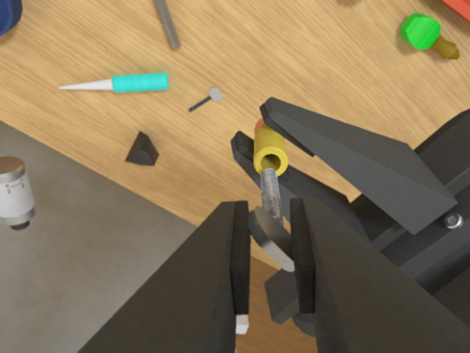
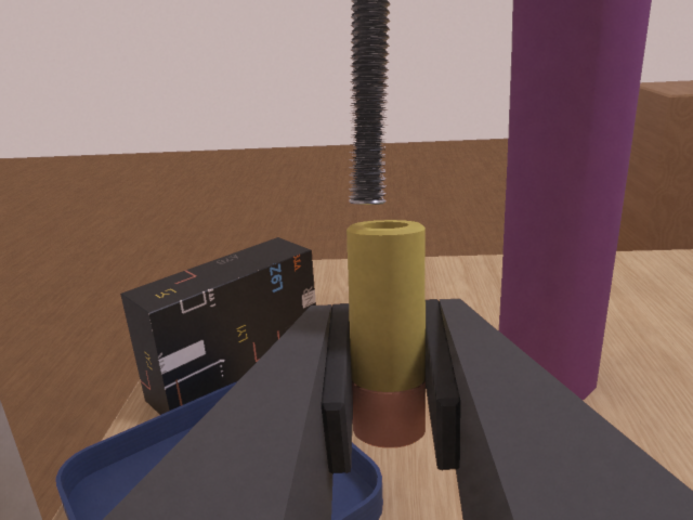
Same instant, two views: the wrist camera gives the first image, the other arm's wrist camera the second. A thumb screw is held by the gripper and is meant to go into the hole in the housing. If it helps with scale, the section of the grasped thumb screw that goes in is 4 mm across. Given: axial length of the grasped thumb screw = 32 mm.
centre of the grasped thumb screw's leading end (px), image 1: (268, 175)
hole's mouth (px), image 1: (270, 163)
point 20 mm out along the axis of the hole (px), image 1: (273, 205)
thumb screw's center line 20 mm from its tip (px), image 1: (272, 216)
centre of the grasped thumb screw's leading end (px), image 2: (367, 203)
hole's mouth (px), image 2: (385, 225)
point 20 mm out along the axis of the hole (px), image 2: (382, 27)
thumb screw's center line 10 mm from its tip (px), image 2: (368, 104)
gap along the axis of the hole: 2.5 mm
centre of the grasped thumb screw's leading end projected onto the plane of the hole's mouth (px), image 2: (367, 226)
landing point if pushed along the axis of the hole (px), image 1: (268, 170)
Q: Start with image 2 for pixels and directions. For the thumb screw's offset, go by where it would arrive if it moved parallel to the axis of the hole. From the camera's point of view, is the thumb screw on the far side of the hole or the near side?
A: The near side
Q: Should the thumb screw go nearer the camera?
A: No
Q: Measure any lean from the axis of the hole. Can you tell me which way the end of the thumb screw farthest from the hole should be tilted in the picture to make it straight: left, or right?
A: Left
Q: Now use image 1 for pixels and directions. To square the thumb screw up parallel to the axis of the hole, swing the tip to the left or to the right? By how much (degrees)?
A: right, 1 degree
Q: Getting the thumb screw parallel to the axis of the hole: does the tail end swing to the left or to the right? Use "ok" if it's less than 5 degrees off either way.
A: ok
